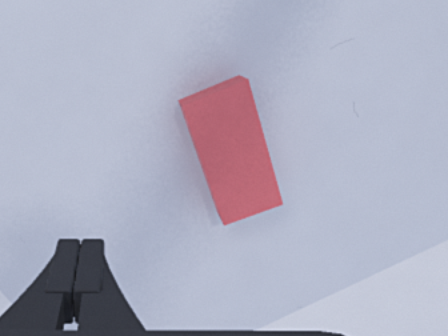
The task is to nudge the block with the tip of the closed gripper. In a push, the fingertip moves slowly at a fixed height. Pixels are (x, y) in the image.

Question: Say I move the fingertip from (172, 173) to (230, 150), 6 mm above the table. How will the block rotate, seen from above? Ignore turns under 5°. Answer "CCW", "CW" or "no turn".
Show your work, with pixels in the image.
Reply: In the image, it goes mostly right.
The center of mass is at (231, 153).
The push's line passes through the center of mass.
Pushing right, through the center of mass, slides it with almost no turn.
Answer: no turn
